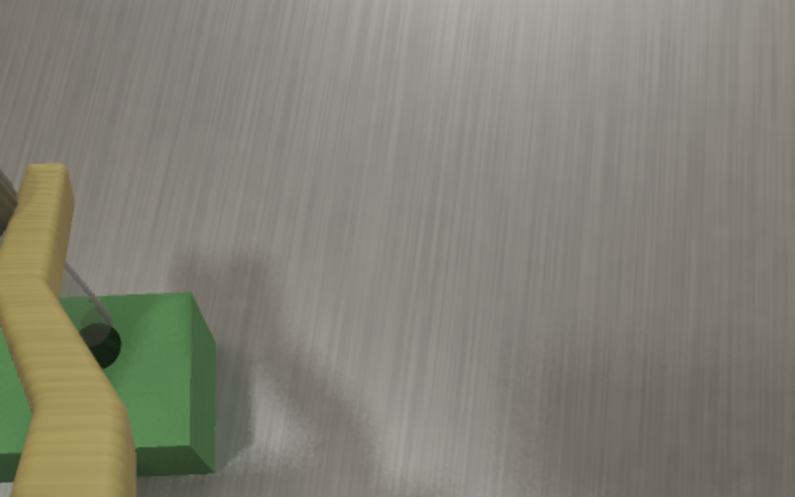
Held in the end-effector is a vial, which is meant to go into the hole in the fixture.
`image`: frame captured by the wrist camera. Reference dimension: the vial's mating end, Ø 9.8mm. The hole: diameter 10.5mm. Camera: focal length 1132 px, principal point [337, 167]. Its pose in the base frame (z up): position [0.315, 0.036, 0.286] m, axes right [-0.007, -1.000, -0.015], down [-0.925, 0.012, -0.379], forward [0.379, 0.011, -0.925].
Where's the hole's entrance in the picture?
[97, 346]
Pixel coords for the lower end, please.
[90, 325]
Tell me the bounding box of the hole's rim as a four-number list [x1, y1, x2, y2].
[73, 322, 121, 370]
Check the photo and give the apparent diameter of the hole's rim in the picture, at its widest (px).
50
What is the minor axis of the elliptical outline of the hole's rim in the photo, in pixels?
46
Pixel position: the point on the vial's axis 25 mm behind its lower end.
[59, 293]
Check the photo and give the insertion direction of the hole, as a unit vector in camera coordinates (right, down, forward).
[0.02, 0.38, 0.93]
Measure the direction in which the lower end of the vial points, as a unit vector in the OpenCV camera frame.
[0.03, 0.38, 0.93]
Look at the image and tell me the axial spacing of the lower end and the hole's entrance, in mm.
6.4
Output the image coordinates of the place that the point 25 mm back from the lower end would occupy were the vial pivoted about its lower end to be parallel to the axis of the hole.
[61, 292]
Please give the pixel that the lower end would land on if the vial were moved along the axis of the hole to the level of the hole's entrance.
[96, 332]
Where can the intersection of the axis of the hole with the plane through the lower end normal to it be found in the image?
[90, 339]
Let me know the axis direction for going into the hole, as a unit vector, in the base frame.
[0.00, 0.00, -1.00]
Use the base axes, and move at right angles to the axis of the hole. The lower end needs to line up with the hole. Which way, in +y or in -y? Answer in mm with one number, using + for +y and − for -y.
-0.4
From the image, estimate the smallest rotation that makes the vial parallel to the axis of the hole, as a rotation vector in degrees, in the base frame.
[1, 0, 0]
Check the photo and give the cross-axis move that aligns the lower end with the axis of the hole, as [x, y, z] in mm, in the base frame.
[-3.0, -0.4, 0.0]
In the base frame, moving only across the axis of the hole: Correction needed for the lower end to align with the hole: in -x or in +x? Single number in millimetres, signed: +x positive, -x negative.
-3.0
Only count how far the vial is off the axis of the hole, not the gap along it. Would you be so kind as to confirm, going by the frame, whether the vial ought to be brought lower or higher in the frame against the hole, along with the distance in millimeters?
Lower, 3.0 mm
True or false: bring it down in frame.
True
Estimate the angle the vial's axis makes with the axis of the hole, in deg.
1.0
